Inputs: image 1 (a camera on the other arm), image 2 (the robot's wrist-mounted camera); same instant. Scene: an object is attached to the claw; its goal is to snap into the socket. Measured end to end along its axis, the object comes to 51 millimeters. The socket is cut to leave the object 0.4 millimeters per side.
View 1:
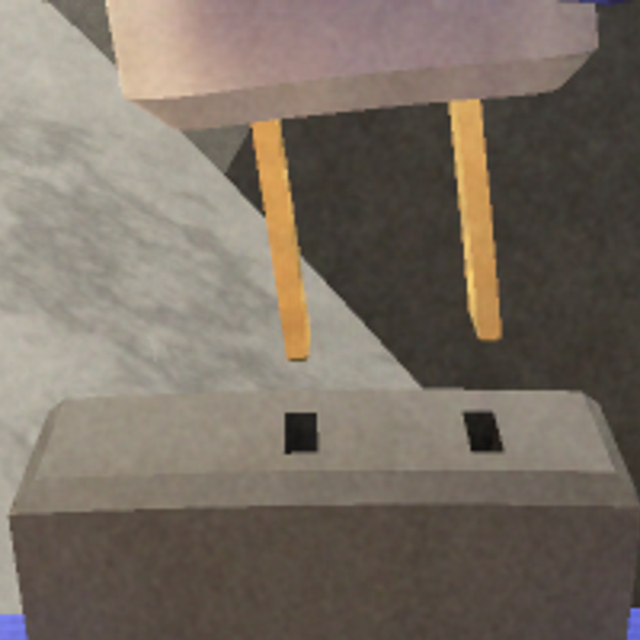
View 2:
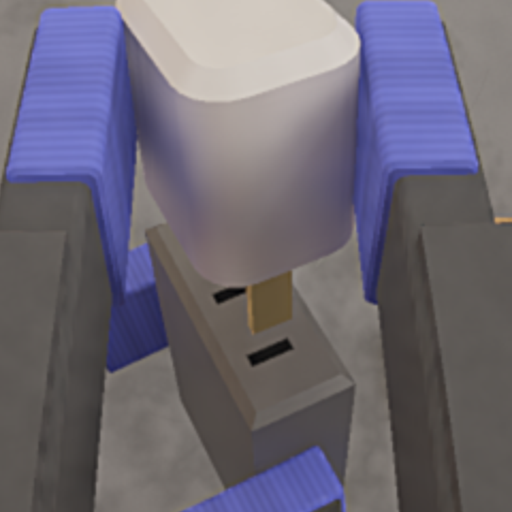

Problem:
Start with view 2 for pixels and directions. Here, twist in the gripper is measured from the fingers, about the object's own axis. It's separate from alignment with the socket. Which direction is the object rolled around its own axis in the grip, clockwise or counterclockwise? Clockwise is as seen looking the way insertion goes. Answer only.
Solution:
Counterclockwise
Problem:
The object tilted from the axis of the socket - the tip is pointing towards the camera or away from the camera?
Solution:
Towards
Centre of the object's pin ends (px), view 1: [392, 338]
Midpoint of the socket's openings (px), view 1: [392, 431]
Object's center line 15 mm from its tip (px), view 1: [366, 124]
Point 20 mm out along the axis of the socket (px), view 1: [392, 154]
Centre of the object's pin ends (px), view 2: [252, 295]
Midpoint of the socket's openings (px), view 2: [252, 321]
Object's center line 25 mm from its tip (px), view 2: [243, 170]
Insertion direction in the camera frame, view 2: [0.09, 0.65, 0.76]
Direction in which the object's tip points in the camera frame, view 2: [0.09, 0.73, 0.68]
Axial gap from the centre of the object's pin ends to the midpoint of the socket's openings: 7 mm
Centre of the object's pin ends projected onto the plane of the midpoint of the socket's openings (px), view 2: [254, 320]
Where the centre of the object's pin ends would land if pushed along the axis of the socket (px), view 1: [392, 429]
